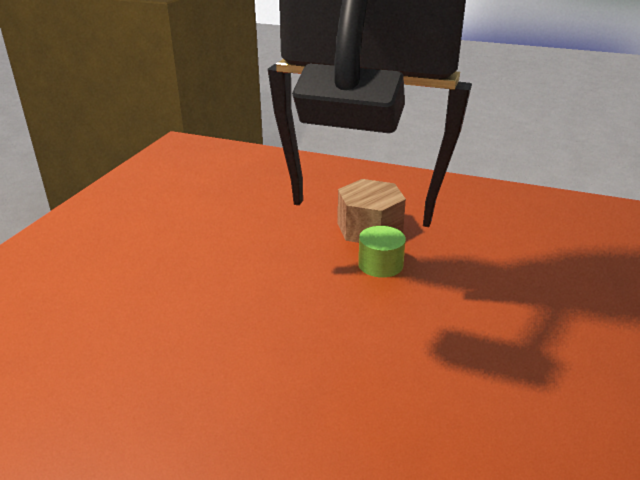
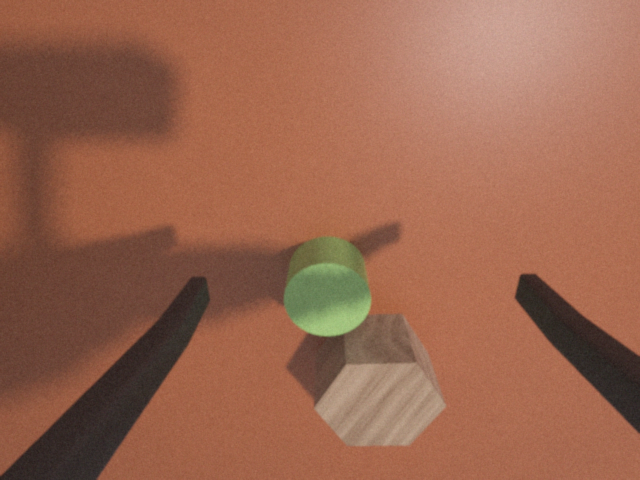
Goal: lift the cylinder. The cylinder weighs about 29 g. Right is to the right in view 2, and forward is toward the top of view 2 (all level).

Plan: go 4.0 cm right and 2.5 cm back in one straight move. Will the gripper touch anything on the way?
No
